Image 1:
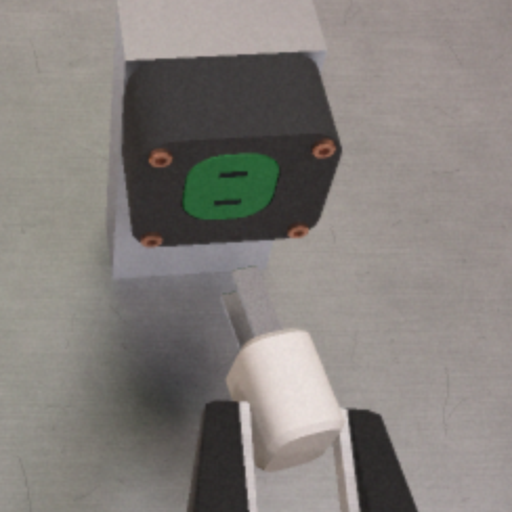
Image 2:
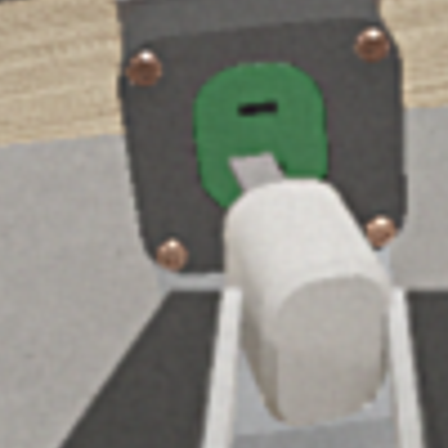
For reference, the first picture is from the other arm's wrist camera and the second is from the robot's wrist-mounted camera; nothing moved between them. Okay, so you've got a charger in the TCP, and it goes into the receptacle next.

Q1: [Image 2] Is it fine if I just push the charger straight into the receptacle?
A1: Not yet. Swing the charger's back end 10° to the left and 5° nearer to the camera, pivoting on its tip. Roll it 4° anticlockwise, as seen from its back end. Shift the charger 3.2 mm to the right and 3.8 mm further from the camera. Then push it straight in.
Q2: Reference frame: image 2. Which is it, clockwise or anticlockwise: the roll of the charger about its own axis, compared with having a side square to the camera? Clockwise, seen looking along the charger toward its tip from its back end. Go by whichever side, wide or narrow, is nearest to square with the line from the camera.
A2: Clockwise
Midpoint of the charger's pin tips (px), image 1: [237, 280]
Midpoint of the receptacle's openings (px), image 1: [230, 188]
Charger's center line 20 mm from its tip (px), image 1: [267, 360]
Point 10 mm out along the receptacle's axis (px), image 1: [237, 222]
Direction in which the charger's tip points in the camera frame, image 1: [-0.26, -0.78, 0.58]
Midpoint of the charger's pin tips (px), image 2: [250, 196]
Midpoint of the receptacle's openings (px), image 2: [261, 140]
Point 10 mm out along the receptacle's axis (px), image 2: [265, 164]
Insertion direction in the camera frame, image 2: [-0.12, -0.48, 0.87]
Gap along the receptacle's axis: 28.2 mm
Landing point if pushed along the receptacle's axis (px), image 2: [240, 124]
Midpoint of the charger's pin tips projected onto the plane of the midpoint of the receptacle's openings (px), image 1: [218, 181]
